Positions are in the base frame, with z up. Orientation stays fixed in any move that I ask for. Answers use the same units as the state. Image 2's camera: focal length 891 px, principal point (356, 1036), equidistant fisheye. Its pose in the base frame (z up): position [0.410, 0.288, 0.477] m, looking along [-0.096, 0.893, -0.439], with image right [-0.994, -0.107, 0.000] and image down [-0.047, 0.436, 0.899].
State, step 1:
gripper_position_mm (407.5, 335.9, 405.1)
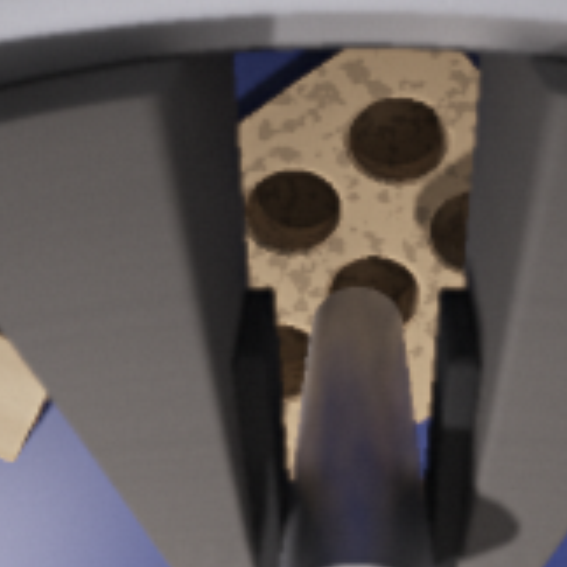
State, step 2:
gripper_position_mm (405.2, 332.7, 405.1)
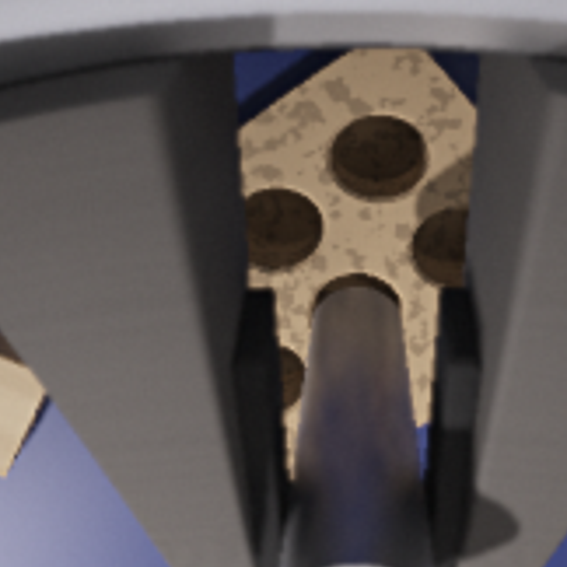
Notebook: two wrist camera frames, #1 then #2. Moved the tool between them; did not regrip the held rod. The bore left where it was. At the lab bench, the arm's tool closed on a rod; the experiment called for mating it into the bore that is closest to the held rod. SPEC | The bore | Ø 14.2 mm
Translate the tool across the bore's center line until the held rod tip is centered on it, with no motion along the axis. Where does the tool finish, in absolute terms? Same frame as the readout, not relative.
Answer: (404.7, 337.0, 405.1)
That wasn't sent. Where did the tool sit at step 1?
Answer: (407.5, 335.9, 405.1)
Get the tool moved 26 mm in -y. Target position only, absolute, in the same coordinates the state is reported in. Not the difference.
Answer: (405.2, 306.7, 405.1)
